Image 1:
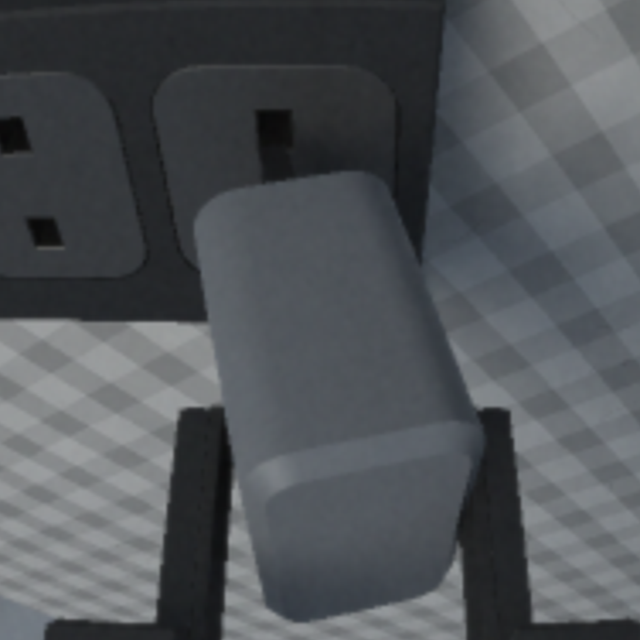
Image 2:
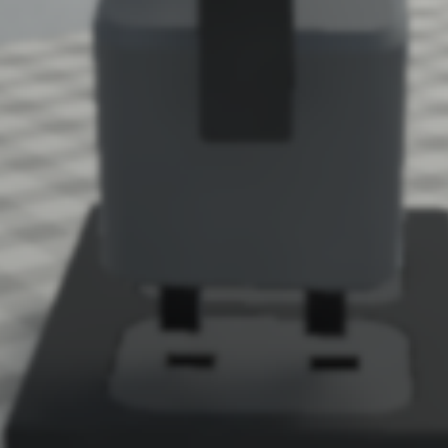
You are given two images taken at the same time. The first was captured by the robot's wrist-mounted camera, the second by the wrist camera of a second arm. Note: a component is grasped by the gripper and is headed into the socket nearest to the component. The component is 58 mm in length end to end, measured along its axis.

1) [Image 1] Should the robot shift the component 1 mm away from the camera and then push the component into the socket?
Not yet. That move goes the wrong way. Tilt the component's tail end 15° left and 3° away from the camera, pivoting on its tip. Shift the component 1 mm toward the camera. Then guide it straight in.
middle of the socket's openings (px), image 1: [278, 185]
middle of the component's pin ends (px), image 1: [276, 214]
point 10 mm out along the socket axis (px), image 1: [273, 230]
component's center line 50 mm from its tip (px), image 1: [351, 496]
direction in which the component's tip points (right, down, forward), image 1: [-0.23, -0.78, 0.58]
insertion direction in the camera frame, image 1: [0.03, -0.81, 0.59]
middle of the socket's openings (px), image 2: [262, 361]
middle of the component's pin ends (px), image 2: [253, 328]
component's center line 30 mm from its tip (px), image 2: [252, 160]
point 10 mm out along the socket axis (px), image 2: [261, 299]
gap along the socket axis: 5 mm
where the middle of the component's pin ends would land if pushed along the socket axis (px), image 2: [253, 361]
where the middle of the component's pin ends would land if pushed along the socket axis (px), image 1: [279, 191]
